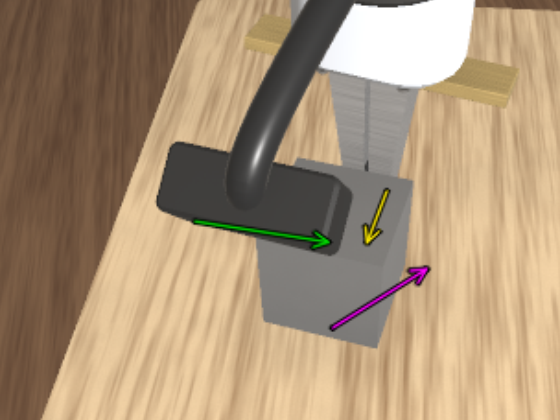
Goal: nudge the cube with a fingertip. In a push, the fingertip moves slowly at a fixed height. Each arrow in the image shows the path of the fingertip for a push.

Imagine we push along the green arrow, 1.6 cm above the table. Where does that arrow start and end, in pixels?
From [194, 221] to [328, 242]

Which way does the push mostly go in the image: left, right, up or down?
right

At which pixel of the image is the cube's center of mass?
[336, 252]

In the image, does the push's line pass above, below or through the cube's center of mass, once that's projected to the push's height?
Above it

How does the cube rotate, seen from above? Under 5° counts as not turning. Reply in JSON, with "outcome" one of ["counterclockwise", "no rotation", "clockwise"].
{"outcome": "clockwise"}
